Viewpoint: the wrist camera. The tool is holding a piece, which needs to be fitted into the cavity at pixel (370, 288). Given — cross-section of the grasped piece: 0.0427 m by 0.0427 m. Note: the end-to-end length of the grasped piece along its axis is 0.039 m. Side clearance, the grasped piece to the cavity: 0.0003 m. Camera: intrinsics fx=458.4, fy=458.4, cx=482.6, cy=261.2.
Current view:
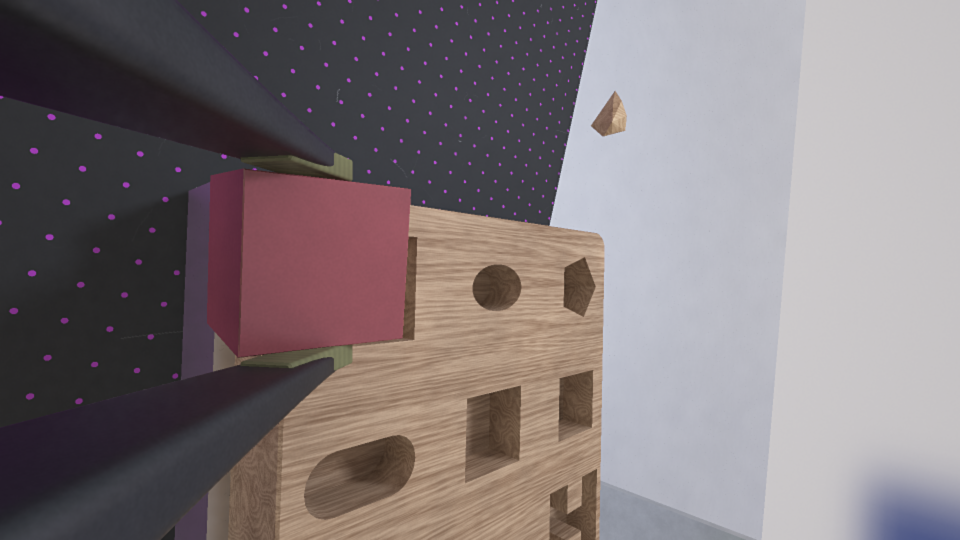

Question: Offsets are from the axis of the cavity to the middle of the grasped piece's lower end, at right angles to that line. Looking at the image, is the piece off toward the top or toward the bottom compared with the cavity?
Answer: It's off toward the top of the image.
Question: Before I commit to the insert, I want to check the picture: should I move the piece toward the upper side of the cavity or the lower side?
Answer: Move it toward the lower side in the picture.
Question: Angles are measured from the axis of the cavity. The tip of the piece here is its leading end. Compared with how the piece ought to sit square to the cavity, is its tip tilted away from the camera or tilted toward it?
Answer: Away from the camera
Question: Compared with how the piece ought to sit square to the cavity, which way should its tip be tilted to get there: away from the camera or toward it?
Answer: Toward it
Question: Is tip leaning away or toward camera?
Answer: away
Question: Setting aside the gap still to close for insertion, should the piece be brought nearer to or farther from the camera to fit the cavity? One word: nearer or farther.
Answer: farther
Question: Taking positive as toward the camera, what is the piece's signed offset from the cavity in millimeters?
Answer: +37 mm
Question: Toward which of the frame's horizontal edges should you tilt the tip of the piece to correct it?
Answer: Toward the bottom edge
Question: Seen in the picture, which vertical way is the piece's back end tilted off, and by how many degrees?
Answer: Down, 6°
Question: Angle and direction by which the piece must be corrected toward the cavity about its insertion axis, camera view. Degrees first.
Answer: 2° clockwise
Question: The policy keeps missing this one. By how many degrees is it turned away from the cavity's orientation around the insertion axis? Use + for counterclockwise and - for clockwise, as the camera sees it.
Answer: 2°
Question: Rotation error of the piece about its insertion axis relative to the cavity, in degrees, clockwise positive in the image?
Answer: -2
